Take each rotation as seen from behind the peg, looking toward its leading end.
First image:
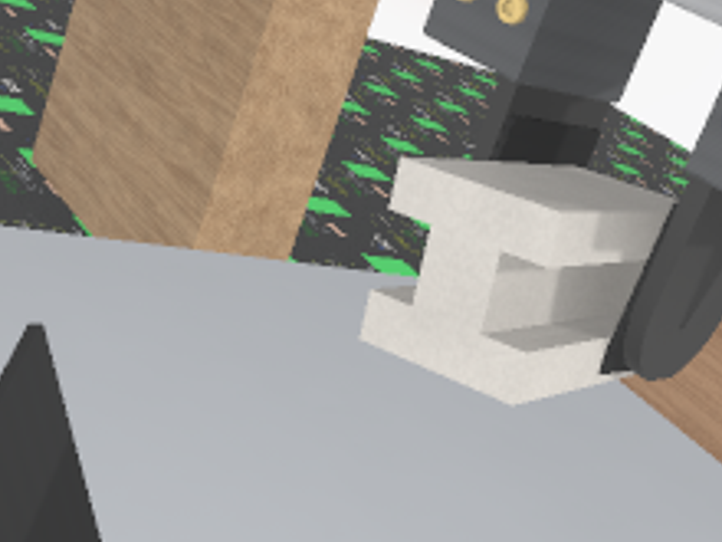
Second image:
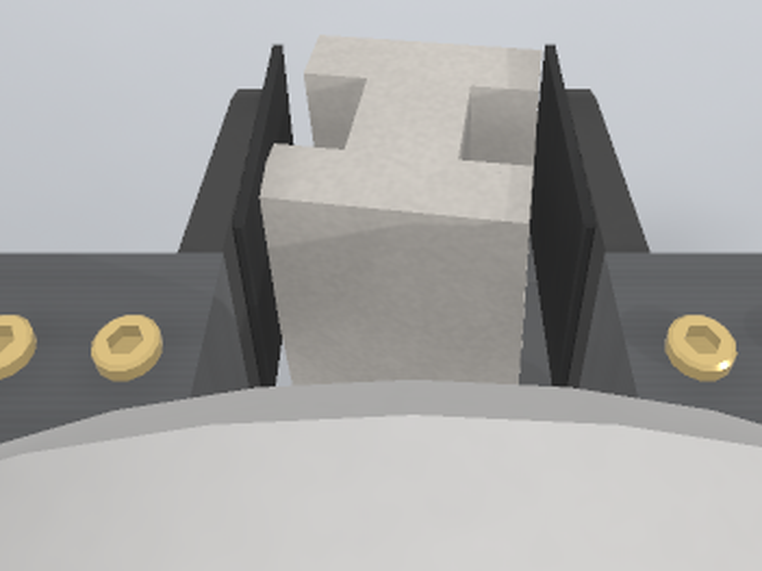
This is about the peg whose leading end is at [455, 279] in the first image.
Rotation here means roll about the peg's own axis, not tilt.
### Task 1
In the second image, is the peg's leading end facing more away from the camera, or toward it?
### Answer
away
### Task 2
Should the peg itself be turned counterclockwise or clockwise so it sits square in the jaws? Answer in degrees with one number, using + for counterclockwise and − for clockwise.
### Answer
+9
